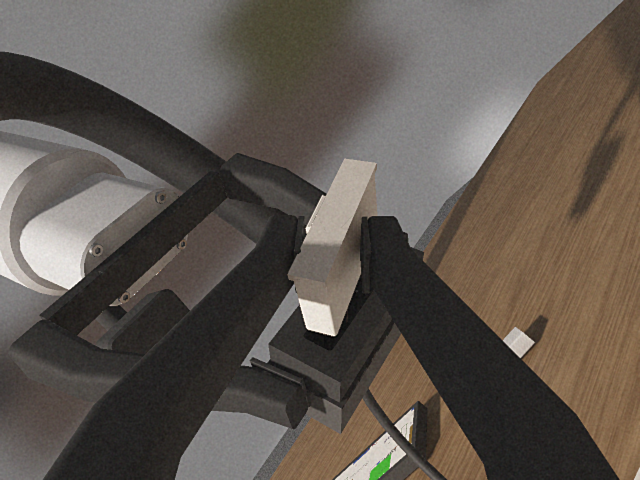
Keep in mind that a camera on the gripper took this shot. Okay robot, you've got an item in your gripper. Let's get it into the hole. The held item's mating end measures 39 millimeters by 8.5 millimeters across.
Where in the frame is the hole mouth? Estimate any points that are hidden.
(351, 294)
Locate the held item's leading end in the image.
(344, 274)
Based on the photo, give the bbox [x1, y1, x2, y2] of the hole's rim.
[301, 246, 395, 351]
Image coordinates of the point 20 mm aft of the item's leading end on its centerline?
(337, 226)
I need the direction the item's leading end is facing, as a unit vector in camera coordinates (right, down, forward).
[0.13, 0.65, 0.75]
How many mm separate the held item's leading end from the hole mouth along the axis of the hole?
10.0 mm
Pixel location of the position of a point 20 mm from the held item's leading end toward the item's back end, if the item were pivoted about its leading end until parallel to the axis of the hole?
(346, 222)
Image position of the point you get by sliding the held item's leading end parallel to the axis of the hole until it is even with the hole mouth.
(344, 297)
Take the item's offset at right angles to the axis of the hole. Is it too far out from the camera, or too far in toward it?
Too far in toward the camera, 1.0 mm.
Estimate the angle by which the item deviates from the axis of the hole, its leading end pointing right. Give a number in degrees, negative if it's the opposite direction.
6.5
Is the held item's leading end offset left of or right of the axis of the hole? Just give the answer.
Left
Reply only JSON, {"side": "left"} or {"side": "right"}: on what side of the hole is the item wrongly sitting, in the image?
{"side": "left"}
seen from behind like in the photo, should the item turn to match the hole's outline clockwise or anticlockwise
clockwise
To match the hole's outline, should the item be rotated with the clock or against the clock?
with
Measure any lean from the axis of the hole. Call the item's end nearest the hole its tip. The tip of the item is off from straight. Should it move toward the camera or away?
toward
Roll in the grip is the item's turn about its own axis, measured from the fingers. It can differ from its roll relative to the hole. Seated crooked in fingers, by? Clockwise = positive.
+19.0°
